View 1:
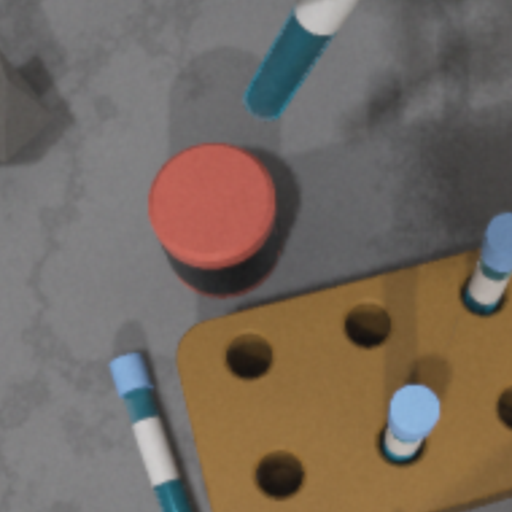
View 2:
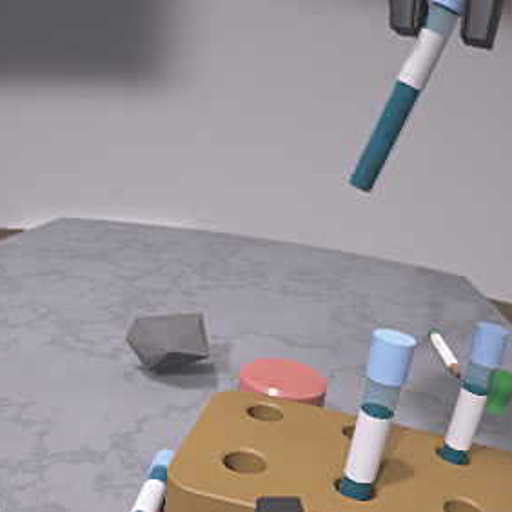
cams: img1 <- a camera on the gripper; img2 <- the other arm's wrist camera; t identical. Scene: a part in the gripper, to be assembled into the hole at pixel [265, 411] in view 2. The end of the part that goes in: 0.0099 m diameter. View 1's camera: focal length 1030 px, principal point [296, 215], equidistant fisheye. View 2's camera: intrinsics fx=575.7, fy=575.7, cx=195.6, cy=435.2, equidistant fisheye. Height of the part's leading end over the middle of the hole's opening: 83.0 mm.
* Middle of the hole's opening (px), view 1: [249, 354]
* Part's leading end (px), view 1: [263, 103]
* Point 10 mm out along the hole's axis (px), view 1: [246, 346]
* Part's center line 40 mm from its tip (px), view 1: [314, 21]
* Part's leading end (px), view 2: [359, 186]
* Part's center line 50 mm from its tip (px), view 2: [416, 70]
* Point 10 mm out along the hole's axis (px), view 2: [269, 386]
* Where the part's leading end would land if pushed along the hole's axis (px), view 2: [323, 384]
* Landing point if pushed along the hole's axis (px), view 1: [281, 230]
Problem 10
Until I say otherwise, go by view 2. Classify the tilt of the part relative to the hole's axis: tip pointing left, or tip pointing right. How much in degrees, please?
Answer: Left, 16 degrees
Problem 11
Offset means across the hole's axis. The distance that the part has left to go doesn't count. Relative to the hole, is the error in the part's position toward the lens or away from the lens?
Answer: Away from the lens
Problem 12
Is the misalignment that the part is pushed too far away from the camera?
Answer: Yes
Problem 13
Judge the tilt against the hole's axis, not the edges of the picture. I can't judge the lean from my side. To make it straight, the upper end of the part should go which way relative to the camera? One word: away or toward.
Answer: away
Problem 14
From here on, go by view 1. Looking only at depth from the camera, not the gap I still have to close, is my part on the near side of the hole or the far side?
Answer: It's on the far side.
